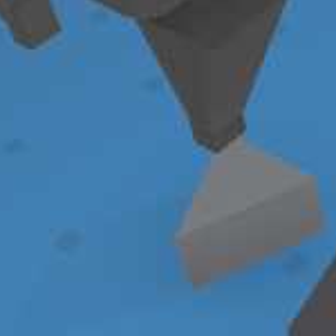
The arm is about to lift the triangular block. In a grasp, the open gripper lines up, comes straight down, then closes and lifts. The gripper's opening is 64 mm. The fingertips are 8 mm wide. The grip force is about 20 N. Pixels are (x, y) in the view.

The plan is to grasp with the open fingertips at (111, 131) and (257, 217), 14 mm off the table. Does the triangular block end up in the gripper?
No
